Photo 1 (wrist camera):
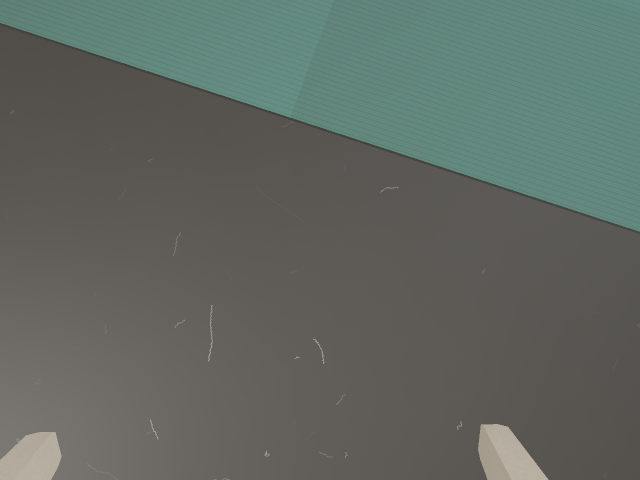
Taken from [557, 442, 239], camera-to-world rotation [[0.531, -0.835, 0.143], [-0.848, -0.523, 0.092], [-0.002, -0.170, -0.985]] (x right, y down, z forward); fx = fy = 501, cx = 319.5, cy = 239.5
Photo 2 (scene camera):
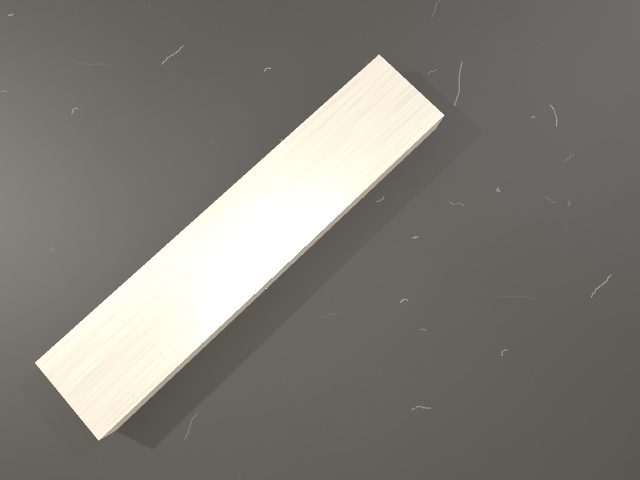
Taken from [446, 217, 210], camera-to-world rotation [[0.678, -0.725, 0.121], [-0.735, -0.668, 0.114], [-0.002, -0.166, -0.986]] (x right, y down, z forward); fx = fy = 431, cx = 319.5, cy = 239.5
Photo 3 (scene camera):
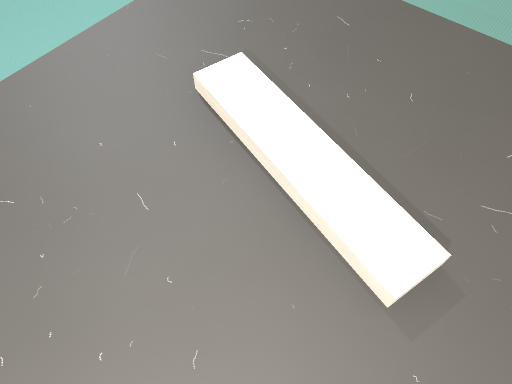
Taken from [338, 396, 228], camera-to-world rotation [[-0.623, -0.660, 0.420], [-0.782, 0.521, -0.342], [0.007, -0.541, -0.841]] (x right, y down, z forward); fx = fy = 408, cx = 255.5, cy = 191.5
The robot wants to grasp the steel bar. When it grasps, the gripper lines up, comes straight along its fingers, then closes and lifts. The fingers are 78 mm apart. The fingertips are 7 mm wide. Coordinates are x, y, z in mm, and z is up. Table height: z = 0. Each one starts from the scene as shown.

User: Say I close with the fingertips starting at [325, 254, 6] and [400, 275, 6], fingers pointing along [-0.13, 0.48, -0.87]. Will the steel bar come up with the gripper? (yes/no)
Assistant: no

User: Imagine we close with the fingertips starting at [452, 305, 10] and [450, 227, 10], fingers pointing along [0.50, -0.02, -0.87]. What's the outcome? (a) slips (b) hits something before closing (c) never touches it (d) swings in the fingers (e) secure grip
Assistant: e

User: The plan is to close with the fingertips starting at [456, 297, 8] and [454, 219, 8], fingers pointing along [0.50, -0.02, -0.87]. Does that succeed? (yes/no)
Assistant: yes

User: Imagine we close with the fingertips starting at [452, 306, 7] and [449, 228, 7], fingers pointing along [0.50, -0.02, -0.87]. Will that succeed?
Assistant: Yes

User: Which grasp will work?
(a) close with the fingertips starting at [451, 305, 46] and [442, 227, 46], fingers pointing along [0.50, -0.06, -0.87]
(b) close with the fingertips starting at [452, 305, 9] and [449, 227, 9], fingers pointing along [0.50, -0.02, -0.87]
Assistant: (b)

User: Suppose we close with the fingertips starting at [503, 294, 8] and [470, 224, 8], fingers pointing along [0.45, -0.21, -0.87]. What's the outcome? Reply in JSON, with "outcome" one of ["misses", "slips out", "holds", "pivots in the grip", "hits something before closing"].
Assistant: {"outcome": "pivots in the grip"}
